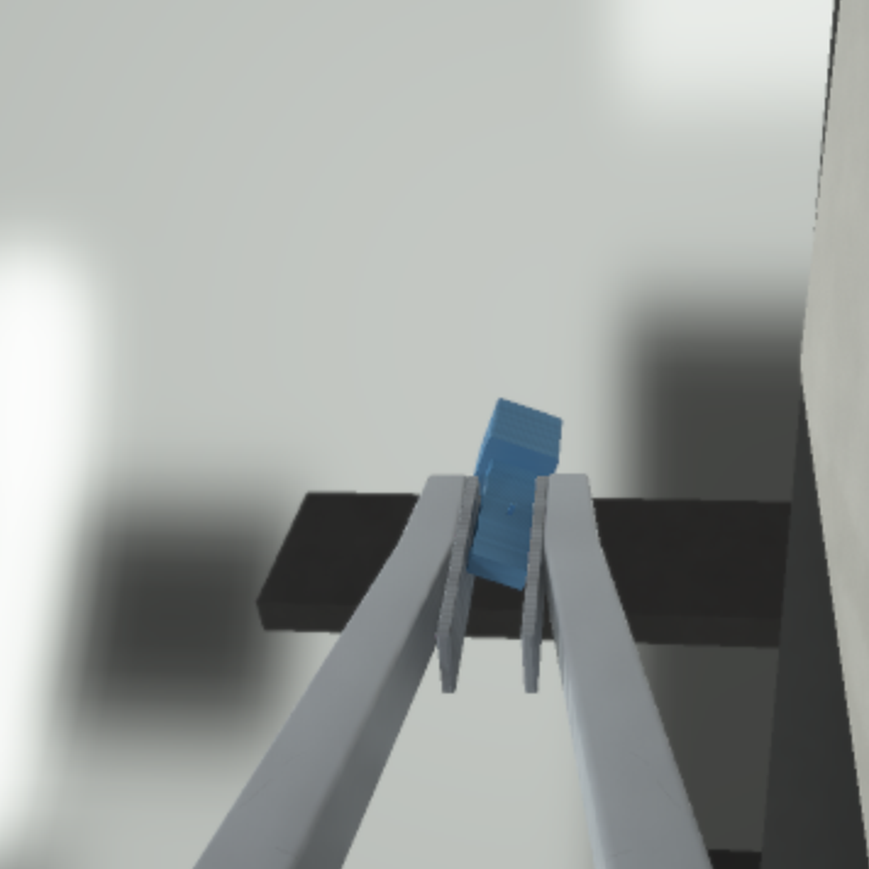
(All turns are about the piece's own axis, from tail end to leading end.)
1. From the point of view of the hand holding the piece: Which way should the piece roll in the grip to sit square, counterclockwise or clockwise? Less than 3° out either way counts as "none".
Counterclockwise
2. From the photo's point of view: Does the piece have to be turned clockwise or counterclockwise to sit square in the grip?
Counterclockwise
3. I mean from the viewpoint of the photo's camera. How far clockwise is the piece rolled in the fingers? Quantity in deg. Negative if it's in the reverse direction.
21
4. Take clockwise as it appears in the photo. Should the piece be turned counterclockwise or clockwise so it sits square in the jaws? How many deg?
Counterclockwise, 21°
